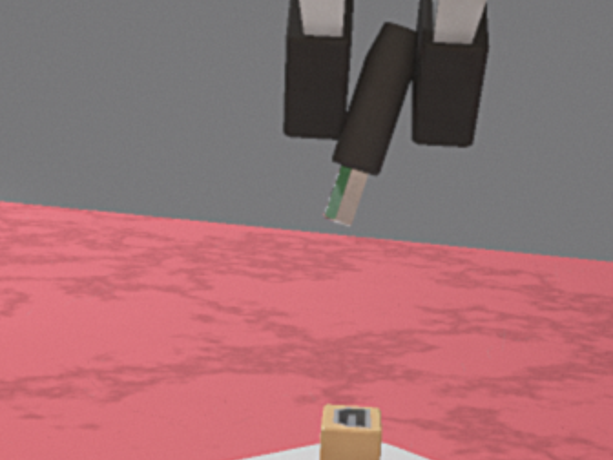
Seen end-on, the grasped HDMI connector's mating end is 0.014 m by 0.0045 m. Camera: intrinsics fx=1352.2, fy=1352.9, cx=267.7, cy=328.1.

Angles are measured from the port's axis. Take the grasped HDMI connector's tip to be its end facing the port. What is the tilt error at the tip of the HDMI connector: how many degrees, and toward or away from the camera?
2.3° toward the camera

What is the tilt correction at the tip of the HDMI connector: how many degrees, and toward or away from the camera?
2.3° away from the camera

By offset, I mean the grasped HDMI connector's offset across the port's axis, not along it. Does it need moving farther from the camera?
Yes.

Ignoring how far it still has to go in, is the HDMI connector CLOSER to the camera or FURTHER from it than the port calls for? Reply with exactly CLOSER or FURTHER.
CLOSER

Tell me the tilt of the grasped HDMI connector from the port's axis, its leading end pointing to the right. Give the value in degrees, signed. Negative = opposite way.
-14.9

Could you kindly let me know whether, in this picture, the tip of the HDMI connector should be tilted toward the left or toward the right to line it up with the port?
The tip should be tilted toward the right.

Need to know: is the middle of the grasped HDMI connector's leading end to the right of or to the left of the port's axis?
left

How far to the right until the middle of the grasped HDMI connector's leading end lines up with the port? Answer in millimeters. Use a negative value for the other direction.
4.7
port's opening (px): x=352, y=417
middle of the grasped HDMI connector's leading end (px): x=336, y=221
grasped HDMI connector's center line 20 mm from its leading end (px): x=375, y=104
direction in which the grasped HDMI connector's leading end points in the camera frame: [-0.31, 0.94, 0.12]
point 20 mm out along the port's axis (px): x=359, y=302
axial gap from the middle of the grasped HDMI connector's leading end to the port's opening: 33.8 mm
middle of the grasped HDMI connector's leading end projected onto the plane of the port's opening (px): x=324, y=421
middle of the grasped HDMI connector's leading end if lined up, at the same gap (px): x=364, y=220
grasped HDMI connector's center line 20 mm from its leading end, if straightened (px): x=344, y=98
